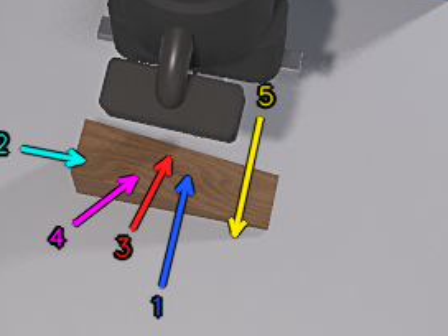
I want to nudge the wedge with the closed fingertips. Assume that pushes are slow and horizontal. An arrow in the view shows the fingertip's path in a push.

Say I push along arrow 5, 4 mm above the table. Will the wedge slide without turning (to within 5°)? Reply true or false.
false
